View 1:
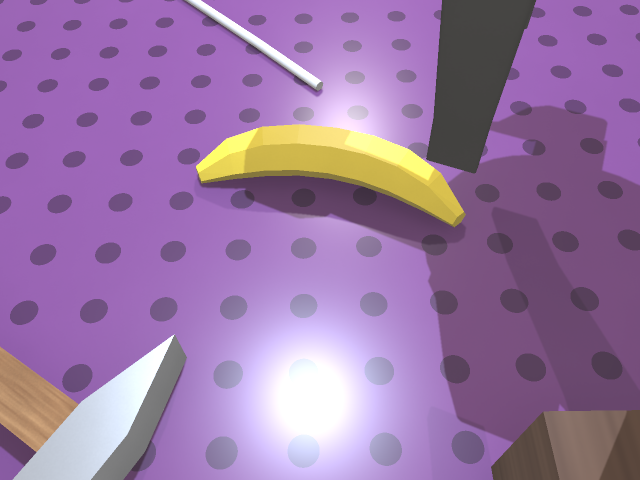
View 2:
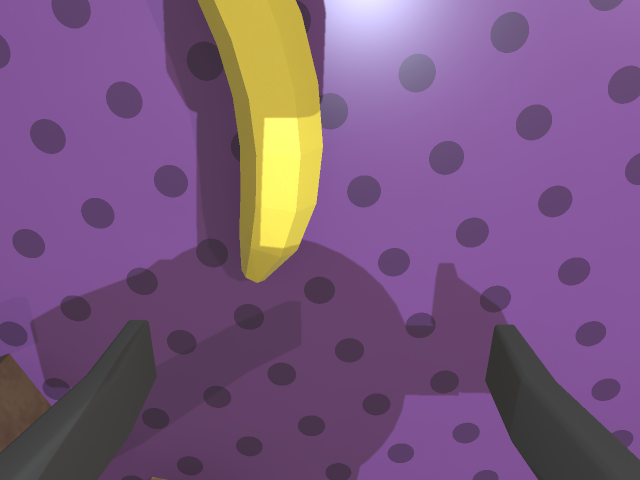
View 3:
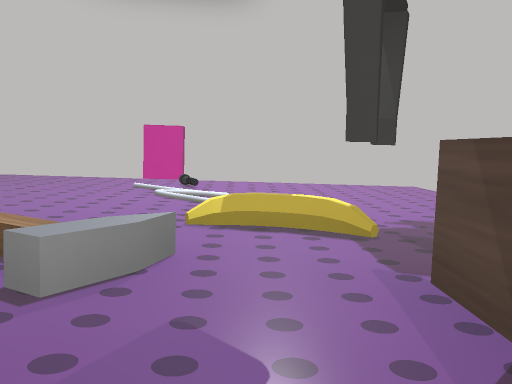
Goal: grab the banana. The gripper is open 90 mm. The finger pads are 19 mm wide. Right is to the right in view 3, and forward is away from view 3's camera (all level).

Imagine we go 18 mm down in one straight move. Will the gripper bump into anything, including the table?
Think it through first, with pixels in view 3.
Path of the gripper's tip: [373, 143] to [372, 169]
Height above the table: 62 mm to 44 mm
Nothing is in the way.
Answer: No
